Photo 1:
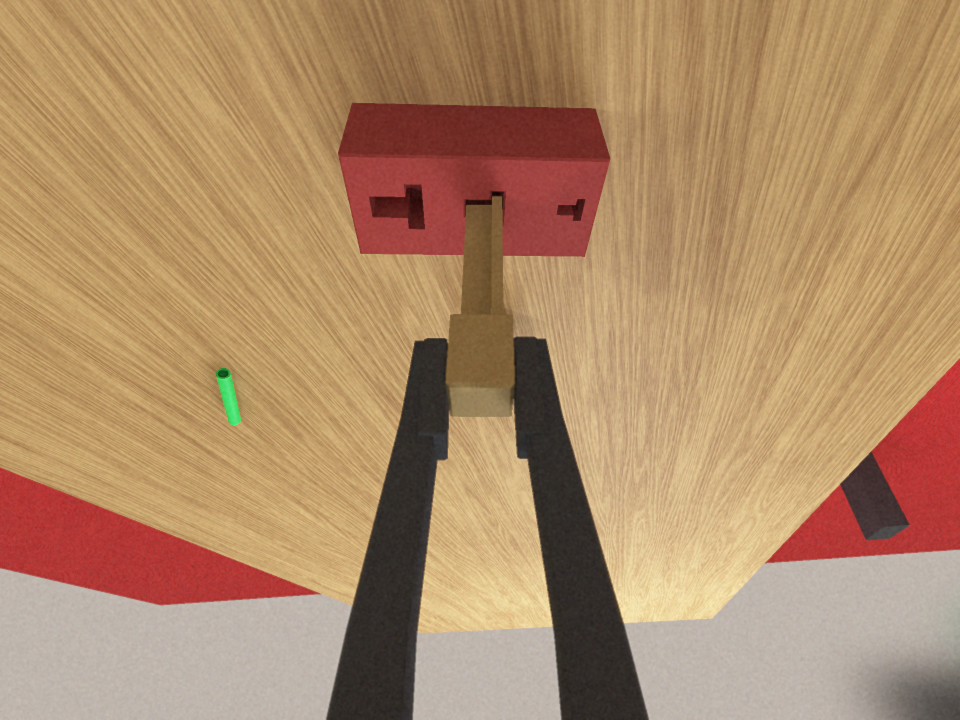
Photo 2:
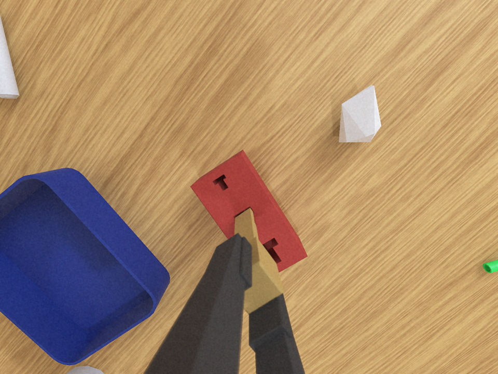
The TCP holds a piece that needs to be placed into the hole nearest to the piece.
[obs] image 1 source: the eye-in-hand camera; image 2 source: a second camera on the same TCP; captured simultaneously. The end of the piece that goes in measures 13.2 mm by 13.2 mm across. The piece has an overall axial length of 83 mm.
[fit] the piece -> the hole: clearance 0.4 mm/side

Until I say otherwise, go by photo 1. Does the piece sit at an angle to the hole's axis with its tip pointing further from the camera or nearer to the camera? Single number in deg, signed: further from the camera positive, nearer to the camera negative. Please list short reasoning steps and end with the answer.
If it were straight, the piece would be seen about 36° from end-on
It's seen about 38° from end-on
Its rear end leans 38 - 36 = 2° further from the camera, so its tip points nearer to the camera
Final answer: -2

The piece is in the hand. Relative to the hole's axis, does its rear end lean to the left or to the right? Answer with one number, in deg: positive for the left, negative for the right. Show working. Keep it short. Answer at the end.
Tip at [484, 211]
50 mm back along its center line: [482, 312]
If it were straight, that would be at [486, 309]
The difference has a component of 4.8 px to the left
At about 3.13 px/mm, that's 4.8 / 3.13 = 1.5 mm
Its rear end leans asin(1.5 / 50) = 2° that way, so its tip points to the right
Final answer: 2

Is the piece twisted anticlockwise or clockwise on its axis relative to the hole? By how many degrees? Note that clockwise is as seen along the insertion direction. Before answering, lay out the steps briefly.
Across its tip, its midline runs from [466, 211] to [501, 211]
Matched to the hole, that would run from [466, 210] to [501, 211]
So it's rolled about 2° anticlockwise
Final answer: 2 degrees anticlockwise
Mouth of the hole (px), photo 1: [484, 208]
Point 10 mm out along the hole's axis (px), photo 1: [484, 225]
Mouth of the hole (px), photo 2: [246, 220]
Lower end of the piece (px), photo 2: [247, 219]
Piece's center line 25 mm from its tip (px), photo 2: [248, 233]
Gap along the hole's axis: 0.4 mm
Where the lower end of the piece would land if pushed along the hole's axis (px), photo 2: [247, 219]
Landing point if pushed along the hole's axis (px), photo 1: [484, 210]
